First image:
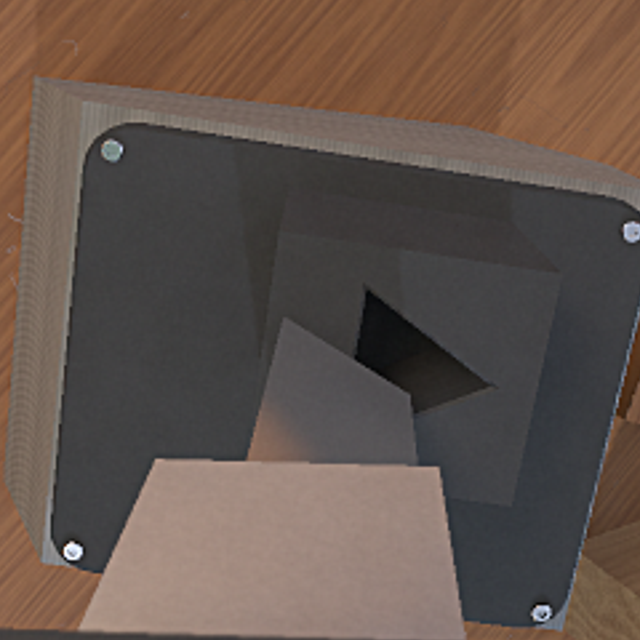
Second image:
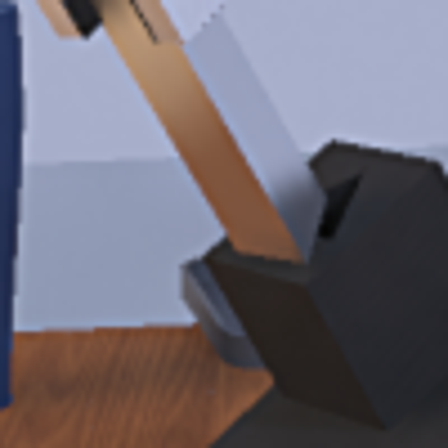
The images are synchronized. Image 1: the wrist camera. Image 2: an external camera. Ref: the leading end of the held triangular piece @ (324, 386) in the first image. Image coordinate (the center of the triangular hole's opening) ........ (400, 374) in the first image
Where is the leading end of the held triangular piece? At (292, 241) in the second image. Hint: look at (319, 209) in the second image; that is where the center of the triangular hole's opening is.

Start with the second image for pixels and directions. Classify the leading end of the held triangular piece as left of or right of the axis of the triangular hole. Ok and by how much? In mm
Left, 8.5 mm

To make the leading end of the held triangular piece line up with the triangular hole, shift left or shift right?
Right

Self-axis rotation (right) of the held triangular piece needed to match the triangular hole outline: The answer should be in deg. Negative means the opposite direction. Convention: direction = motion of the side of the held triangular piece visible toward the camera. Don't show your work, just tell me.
-6

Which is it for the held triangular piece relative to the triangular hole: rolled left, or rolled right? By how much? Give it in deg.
Right, 6°

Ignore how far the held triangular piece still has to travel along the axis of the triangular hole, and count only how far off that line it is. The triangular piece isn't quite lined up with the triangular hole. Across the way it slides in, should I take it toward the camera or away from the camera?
away

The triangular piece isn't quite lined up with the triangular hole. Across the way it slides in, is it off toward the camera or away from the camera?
toward
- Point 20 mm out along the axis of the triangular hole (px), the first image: (410, 424)
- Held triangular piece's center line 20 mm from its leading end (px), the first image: (318, 442)
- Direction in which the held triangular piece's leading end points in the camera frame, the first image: [0.02, -0.29, 0.96]
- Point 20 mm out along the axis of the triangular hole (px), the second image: (279, 138)
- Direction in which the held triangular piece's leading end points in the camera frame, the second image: [0.44, 0.76, 0.47]
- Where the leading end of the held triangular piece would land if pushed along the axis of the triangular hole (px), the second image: (293, 243)
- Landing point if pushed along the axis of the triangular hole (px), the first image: (324, 385)
